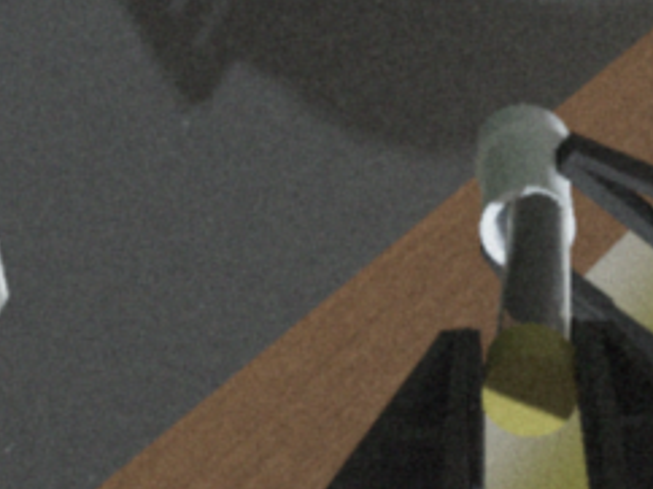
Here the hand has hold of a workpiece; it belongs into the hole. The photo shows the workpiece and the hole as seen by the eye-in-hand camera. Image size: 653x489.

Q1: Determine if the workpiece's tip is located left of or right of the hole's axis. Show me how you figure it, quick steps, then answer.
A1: Leading end at (538, 211), hole at (527, 229)
Gap along the axis ≈ 6.3 mm
Pushed straight in, it lands at (537, 195)
Its miss has a component of 11.8 px right
Scale that way ≈ 6.08 px/mm
Offset = 11.8 / 6.08 = 1.9 mm
Answer: Right
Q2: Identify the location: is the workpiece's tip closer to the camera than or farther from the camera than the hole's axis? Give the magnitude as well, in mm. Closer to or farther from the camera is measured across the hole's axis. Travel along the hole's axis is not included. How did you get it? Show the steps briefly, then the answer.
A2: Leading end at (538, 211), hole at (527, 229)
Gap along the axis ≈ 6.3 mm
Pushed straight in, it lands at (537, 195)
Its miss has a component of 33.3 px closer to the camera
Scale that way ≈ 5.53 px/mm
Offset = 33.3 / 5.53 = 6.0 mm
Answer: 6.0 mm closer
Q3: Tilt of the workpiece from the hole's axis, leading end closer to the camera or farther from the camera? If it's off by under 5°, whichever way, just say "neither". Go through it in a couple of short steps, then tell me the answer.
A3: Leading end at (538, 211)
50 mm back along its center line: (530, 380)
If it were straight, that would be at (551, 381)
The difference has a component of 2.3 px closer to the camera
At about 6.93 px/mm, that's 2.3 / 6.93 = 0.3 mm
Its rear end leans asin(0.3 / 50) = 0° that way
Answer: neither
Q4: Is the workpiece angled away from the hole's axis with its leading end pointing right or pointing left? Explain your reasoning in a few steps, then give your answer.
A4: Leading end at (538, 211)
50 mm back along its center line: (530, 380)
If it were straight, that would be at (551, 381)
The difference has a component of 21.6 px left
At about 8.14 px/mm, that's 21.6 / 8.14 = 2.7 mm
Its rear end leans asin(2.7 / 50) = 3° that way, so its leading end points right
Answer: Right
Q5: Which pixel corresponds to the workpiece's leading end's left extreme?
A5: (511, 212)
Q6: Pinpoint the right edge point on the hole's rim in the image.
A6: (563, 226)
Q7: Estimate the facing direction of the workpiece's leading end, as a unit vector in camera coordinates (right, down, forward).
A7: [0.03, -0.42, 0.91]
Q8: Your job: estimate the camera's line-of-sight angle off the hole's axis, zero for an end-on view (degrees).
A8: 26
